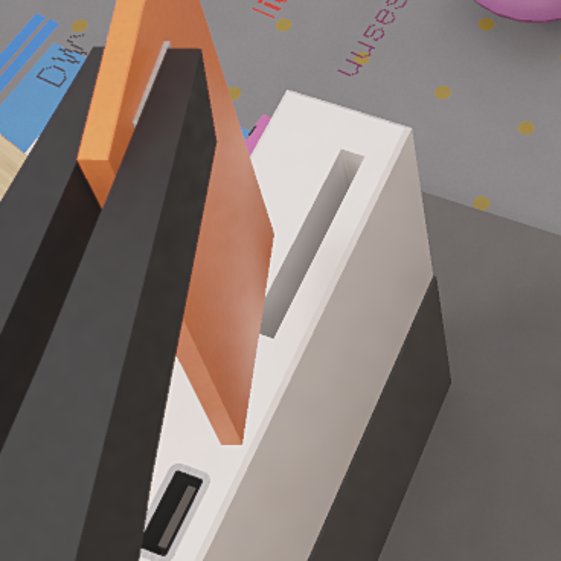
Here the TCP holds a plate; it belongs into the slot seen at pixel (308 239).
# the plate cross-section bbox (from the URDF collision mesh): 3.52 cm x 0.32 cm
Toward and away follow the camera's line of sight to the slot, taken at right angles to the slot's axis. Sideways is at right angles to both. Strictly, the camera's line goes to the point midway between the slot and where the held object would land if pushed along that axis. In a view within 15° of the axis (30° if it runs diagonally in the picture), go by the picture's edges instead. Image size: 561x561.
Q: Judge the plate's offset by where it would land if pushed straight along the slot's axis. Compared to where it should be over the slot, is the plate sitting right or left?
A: left
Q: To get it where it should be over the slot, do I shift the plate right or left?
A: right
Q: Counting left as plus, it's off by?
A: 13.8 mm
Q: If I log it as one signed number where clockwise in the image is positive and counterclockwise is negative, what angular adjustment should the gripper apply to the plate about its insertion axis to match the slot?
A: 18°
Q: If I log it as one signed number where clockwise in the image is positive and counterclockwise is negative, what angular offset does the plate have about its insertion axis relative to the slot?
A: -18°
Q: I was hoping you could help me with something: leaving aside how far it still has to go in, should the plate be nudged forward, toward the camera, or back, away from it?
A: back
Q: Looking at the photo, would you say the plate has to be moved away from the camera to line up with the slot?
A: Yes
